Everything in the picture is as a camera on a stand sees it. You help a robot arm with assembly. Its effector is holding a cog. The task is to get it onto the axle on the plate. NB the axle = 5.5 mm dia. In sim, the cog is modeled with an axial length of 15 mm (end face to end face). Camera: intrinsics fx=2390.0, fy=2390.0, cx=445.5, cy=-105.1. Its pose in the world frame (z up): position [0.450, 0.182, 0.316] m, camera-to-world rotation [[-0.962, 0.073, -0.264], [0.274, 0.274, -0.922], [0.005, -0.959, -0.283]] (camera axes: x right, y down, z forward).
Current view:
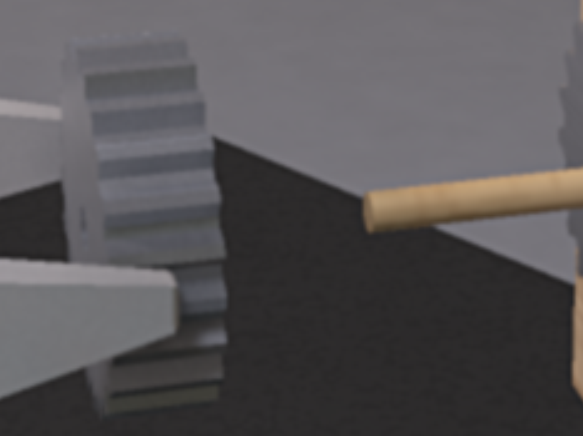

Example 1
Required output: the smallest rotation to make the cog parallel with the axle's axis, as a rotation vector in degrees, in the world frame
[0, 0, 0]
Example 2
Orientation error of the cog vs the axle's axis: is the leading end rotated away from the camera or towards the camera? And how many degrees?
0°
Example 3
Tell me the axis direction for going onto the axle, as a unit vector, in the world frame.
[-1.00, 0.00, 0.00]
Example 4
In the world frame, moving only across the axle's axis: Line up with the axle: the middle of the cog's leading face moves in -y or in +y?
+y
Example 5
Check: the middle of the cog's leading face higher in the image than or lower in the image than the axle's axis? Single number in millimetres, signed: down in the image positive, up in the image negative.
-2.1
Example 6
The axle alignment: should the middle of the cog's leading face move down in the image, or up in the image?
down
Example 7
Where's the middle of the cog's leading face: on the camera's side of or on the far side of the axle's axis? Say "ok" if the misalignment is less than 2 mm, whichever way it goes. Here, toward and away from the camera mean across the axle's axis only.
far side
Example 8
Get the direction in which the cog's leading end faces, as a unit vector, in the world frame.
[-1.00, 0.00, 0.00]
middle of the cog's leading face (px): (191, 216)
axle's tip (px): (368, 212)
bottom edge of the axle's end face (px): (370, 232)
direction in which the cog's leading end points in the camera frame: [0.96, -0.07, 0.26]
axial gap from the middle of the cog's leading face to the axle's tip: 22.1 mm
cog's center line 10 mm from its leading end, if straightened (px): (119, 224)
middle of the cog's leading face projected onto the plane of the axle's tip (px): (346, 199)
